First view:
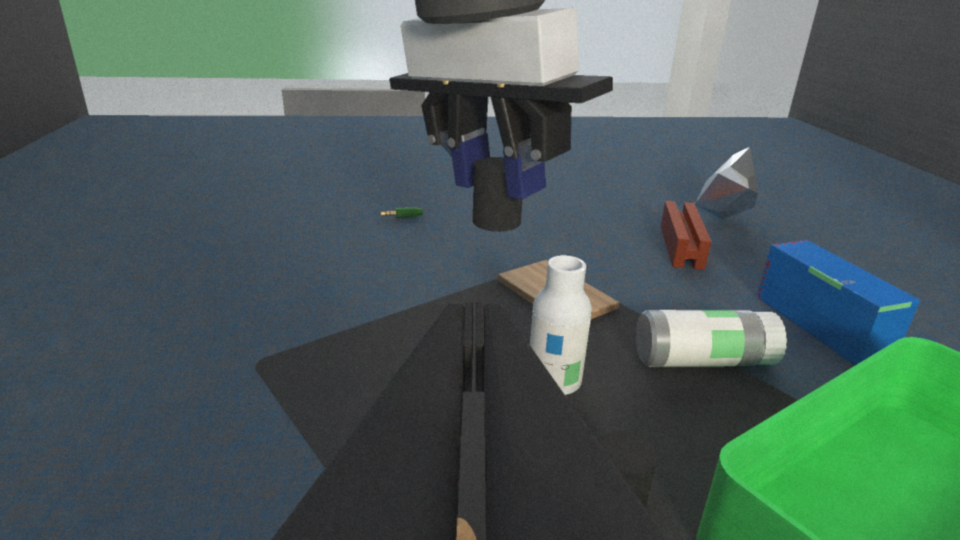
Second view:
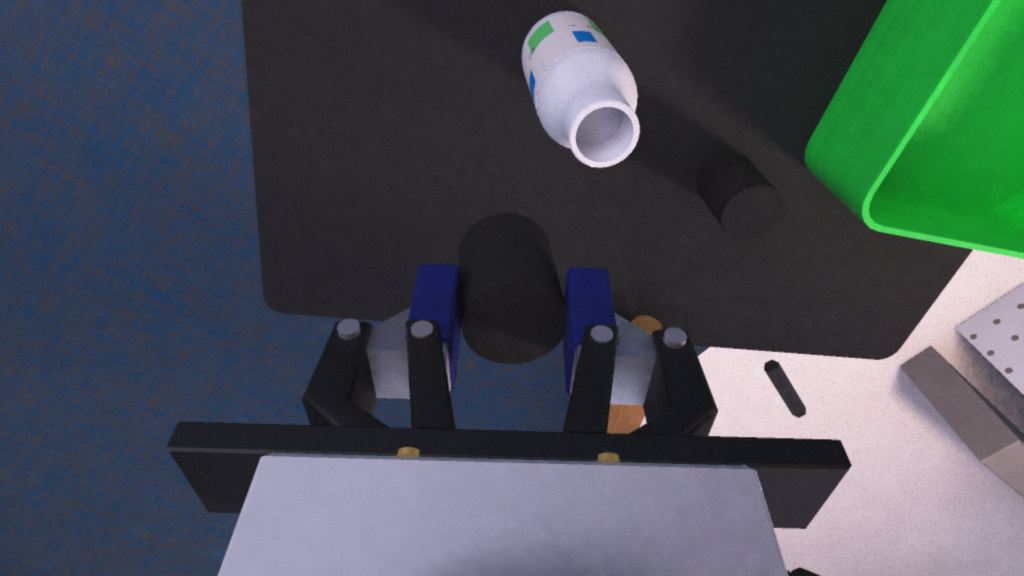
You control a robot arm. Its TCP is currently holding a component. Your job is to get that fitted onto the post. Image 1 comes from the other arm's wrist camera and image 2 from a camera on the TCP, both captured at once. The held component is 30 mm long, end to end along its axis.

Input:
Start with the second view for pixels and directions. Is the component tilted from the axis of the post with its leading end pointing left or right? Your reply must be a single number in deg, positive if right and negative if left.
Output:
0
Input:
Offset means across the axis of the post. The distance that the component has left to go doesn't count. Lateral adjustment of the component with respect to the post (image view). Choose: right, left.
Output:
Right
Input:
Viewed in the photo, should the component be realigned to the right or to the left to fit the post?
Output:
Right
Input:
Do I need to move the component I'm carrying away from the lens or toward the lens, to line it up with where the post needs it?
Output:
I need to move it toward the lens.
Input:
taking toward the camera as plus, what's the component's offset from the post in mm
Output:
-13.3 mm
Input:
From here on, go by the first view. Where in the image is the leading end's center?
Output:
(496, 222)
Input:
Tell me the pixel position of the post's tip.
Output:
(567, 263)
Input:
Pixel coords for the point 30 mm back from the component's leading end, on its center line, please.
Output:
(499, 165)
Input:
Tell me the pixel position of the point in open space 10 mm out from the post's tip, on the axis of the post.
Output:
(568, 246)
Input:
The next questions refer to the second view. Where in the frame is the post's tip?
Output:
(604, 135)
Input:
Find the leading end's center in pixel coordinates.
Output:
(504, 252)
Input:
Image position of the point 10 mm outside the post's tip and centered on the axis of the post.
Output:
(612, 150)
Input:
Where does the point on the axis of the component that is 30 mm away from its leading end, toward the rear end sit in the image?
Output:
(515, 324)
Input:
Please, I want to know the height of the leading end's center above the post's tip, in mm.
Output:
20.9 mm
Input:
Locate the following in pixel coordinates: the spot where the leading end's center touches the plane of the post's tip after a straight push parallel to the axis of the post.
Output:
(499, 213)
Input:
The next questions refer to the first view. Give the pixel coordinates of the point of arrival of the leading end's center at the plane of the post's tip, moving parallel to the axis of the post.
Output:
(494, 259)
